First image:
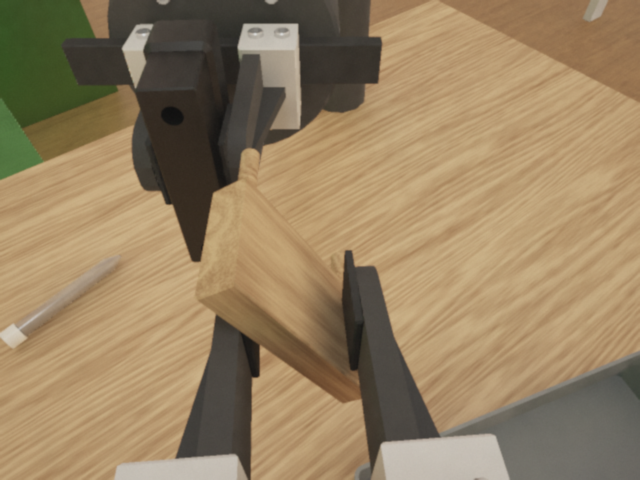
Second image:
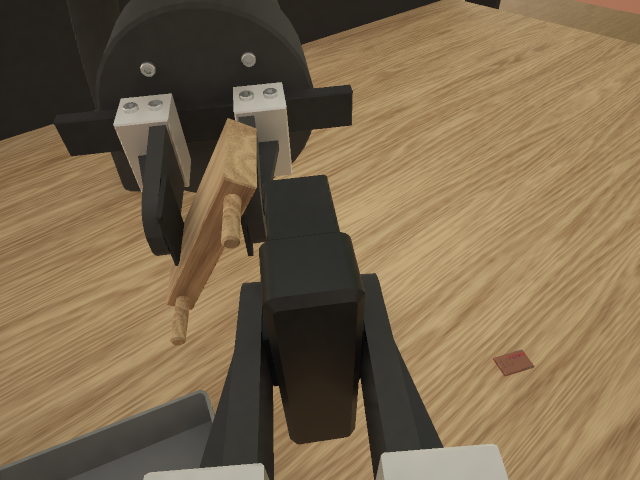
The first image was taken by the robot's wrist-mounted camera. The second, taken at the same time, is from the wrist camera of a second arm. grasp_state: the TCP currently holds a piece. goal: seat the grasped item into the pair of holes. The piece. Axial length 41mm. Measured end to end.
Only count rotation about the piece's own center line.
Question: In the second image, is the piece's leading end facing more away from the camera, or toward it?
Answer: toward
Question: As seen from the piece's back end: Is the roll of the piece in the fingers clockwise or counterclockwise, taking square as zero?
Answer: counterclockwise
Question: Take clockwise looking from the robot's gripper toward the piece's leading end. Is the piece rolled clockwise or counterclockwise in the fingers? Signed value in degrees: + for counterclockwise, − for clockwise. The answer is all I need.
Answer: 29.3
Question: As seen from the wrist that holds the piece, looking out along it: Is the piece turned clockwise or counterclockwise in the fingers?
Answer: counterclockwise
